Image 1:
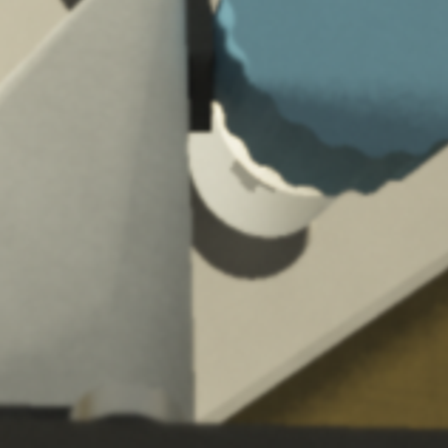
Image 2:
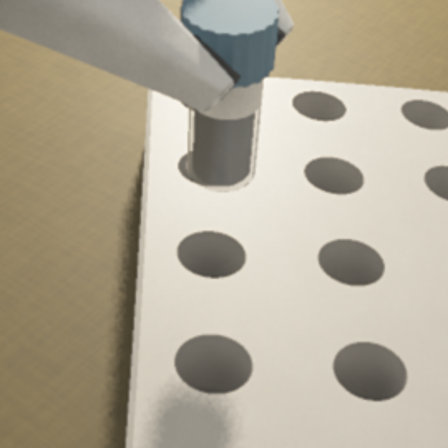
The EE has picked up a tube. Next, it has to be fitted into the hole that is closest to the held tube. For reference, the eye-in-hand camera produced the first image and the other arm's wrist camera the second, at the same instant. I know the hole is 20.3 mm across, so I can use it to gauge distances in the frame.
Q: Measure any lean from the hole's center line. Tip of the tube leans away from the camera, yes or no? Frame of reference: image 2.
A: Yes
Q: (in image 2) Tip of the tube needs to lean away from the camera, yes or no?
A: No
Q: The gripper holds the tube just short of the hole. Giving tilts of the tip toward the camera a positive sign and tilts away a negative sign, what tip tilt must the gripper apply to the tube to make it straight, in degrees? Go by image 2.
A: +5°
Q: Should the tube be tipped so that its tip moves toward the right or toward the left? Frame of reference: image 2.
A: Its tip should move toward the left.
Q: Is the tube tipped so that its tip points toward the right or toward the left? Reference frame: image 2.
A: Its tip points toward the right.
